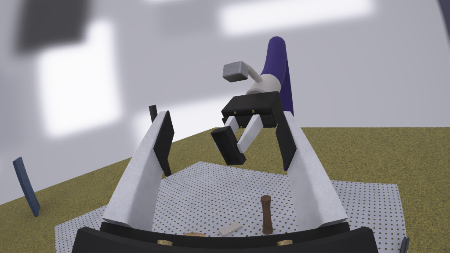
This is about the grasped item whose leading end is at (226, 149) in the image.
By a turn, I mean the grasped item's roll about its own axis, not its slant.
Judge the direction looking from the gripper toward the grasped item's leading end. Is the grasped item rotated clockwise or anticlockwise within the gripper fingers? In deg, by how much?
clockwise, 10°
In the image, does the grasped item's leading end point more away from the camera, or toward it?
toward
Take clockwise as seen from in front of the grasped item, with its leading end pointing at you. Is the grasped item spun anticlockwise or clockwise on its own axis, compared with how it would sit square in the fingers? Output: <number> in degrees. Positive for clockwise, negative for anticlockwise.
-10
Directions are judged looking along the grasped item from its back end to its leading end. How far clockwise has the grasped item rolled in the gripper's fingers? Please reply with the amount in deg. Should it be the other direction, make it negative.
10
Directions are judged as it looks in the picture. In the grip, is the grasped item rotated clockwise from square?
no
